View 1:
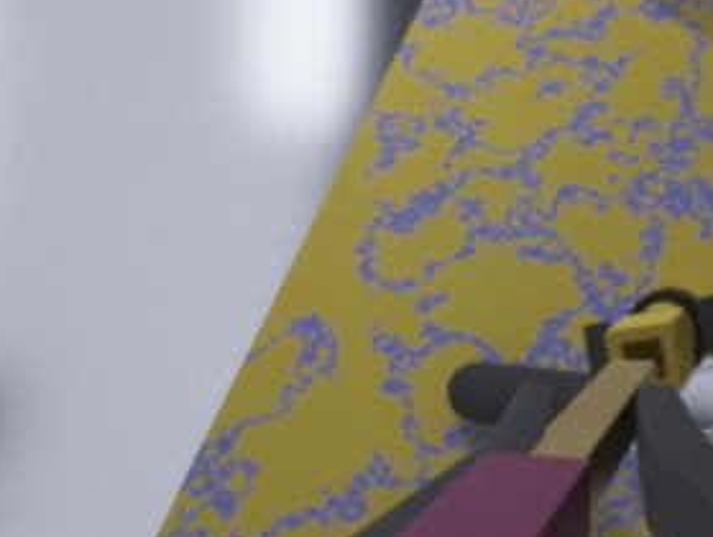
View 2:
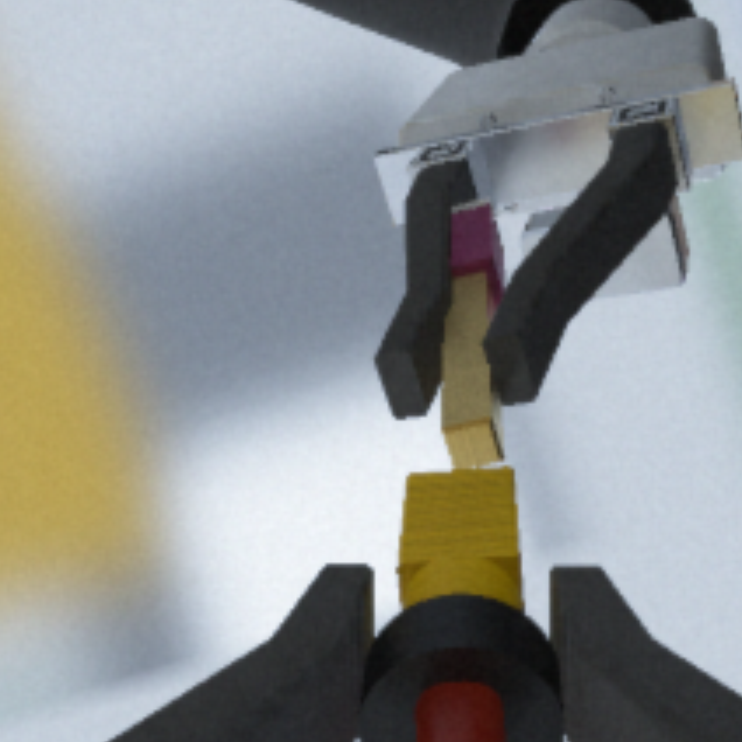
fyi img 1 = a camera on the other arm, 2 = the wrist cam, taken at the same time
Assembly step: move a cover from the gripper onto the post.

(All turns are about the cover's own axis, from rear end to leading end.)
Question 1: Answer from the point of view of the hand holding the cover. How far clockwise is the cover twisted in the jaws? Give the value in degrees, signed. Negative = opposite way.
-5
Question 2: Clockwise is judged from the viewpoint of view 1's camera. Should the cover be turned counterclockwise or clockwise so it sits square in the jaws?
counterclockwise
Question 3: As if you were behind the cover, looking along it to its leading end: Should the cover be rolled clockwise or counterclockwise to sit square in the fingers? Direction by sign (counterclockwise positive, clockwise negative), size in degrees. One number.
-5
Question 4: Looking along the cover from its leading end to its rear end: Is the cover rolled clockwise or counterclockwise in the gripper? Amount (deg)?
clockwise, 5 deg
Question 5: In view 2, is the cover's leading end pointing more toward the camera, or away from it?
away
